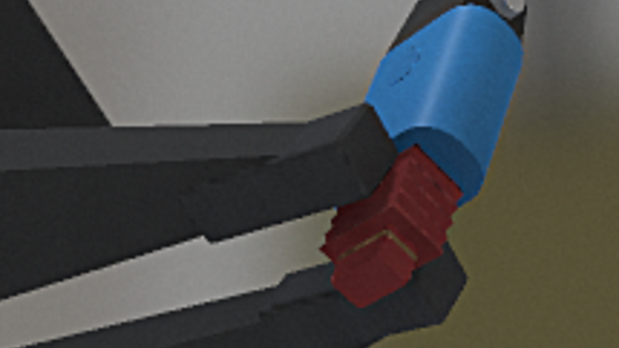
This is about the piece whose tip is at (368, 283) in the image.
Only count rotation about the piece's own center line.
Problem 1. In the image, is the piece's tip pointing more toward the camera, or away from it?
toward
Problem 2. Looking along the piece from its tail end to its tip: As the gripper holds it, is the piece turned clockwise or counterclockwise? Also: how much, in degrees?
clockwise, 12 deg
